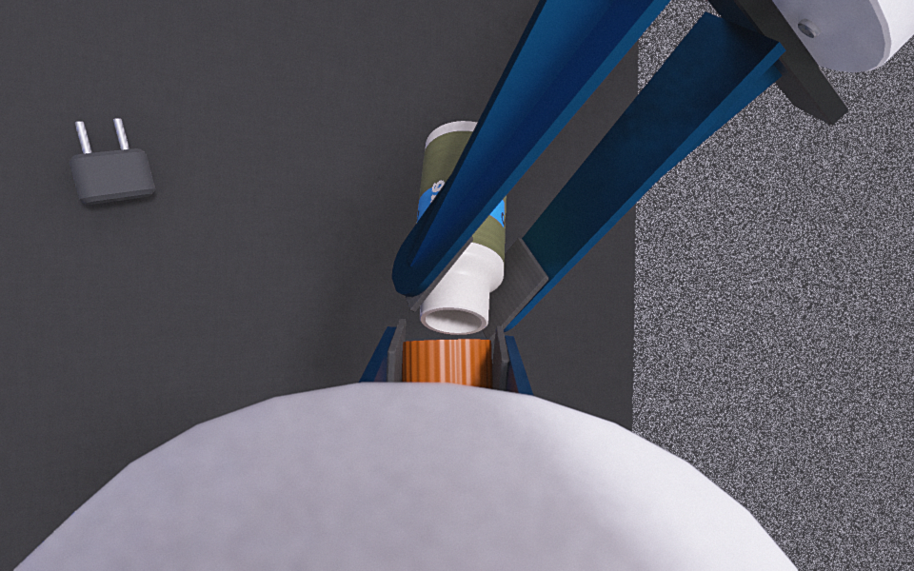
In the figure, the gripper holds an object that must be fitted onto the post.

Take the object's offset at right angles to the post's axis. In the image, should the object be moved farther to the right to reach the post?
Yes
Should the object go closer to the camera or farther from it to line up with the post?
Farther
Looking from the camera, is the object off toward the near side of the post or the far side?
Near side
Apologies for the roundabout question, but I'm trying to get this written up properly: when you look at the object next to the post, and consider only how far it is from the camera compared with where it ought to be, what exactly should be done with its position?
Move it farther from the camera
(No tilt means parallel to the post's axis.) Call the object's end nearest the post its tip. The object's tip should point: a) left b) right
b
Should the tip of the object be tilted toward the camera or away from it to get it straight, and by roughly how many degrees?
Away from the camera, 20°
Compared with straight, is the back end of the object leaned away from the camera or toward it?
Away from the camera
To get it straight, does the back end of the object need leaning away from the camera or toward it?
Toward the camera
